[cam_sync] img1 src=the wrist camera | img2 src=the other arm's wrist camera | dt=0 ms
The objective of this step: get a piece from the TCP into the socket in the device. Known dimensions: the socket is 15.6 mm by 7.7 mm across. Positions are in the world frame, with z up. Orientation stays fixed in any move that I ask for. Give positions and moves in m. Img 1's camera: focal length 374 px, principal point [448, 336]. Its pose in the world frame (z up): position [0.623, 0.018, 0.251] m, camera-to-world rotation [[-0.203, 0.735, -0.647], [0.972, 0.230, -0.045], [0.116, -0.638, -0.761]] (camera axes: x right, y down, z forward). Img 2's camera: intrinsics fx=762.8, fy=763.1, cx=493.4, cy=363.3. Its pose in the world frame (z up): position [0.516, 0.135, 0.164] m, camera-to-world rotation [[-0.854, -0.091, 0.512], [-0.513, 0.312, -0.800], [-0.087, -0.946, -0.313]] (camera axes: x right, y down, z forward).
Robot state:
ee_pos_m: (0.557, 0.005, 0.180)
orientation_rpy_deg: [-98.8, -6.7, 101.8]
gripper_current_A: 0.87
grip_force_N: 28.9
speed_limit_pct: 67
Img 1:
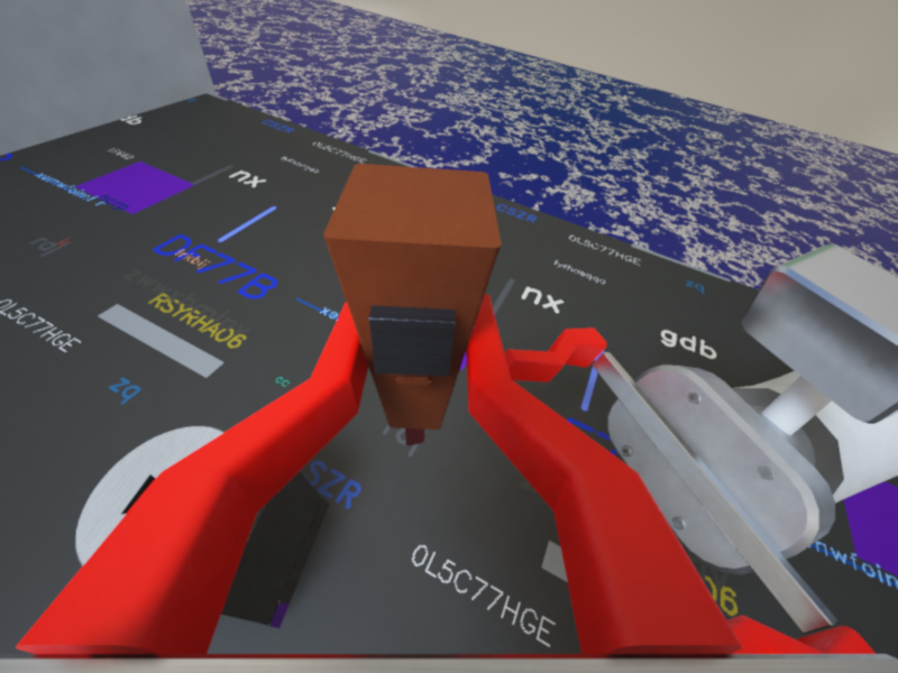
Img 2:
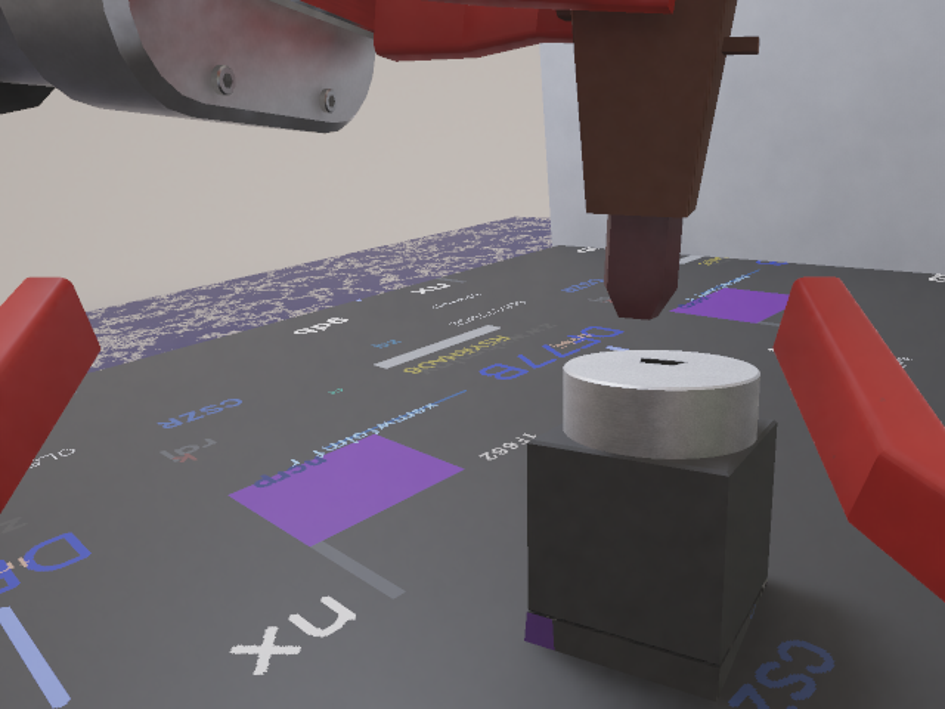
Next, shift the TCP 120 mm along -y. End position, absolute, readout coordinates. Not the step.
(0.557, -0.115, 0.180)
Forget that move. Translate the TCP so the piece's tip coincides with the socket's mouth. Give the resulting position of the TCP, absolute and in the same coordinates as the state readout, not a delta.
(0.589, -0.097, 0.135)
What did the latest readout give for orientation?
[-98.8, -6.7, 101.8]
